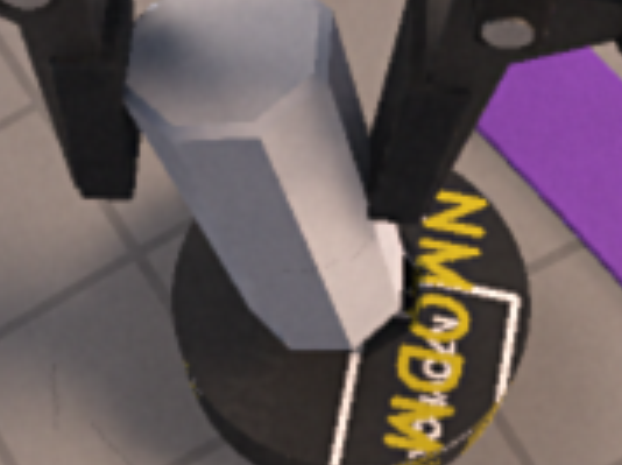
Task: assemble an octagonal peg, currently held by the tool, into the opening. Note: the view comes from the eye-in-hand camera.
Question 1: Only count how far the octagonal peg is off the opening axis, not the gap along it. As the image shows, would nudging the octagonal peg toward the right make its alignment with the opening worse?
No

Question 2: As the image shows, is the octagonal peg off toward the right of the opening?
No

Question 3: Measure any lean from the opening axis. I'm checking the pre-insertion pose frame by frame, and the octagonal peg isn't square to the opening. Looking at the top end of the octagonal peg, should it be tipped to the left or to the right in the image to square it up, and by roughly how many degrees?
To the right, about 10.4°

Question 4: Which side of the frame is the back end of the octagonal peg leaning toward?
Left

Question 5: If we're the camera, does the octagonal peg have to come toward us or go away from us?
away from us

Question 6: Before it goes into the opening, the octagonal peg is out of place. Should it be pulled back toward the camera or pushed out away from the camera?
Pushed out

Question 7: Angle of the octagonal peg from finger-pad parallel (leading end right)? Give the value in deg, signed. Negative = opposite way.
15.2

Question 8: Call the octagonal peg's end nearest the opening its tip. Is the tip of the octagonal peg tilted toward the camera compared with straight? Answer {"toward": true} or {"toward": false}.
{"toward": true}

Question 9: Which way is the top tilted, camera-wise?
Away from the camera.

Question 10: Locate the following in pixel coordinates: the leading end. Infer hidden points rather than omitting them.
[327, 283]

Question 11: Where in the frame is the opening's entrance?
[347, 281]

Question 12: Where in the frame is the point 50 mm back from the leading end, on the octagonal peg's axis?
[253, 114]

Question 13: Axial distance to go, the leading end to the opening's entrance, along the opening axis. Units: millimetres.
12 mm

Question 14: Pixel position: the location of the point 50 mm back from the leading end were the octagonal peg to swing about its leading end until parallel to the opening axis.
[331, 125]

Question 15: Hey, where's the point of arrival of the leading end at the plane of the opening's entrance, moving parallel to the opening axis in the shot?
[326, 309]
